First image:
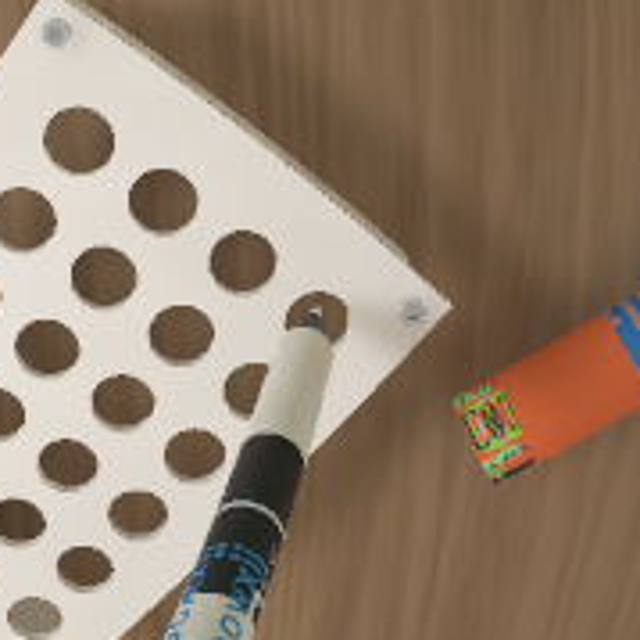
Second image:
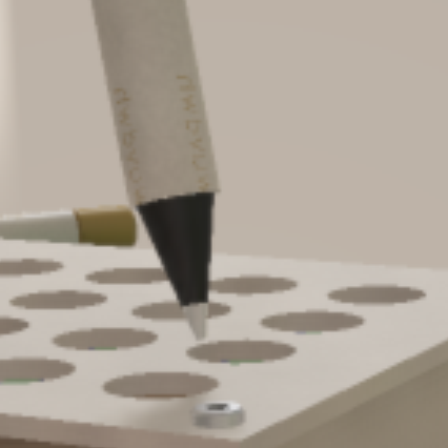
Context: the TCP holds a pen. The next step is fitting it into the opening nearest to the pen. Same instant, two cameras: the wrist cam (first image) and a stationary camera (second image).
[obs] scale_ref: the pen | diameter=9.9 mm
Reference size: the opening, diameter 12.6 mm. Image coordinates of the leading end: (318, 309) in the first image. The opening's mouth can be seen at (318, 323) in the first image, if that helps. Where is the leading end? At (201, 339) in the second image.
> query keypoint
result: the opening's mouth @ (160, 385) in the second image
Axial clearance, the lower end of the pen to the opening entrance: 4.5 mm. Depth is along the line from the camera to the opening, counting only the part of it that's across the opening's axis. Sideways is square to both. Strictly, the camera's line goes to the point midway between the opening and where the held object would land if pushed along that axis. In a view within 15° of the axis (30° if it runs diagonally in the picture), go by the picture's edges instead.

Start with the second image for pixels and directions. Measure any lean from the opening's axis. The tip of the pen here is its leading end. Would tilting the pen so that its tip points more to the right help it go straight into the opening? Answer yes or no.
no
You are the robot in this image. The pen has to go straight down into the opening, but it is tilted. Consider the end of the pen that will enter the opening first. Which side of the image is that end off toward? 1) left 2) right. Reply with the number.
2
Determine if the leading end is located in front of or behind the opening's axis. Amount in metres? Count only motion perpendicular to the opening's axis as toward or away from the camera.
0.0015 m behind
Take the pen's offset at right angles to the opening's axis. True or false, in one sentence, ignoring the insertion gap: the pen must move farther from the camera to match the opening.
False, it must not move farther from the camera.
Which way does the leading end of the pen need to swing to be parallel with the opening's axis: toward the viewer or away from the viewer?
away
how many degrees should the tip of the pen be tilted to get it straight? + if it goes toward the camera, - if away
-14°
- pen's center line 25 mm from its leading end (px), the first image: (295, 385)
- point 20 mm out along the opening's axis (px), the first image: (331, 372)
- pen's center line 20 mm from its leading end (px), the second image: (166, 153)
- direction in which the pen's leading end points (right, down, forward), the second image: [0.18, 0.98, 0.09]
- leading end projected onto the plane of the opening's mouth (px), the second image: (202, 380)
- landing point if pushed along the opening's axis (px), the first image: (315, 299)
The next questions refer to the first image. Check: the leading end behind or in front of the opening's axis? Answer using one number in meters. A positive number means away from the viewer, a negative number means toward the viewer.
-0.0047
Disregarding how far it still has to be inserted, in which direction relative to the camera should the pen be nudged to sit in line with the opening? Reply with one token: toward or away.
away
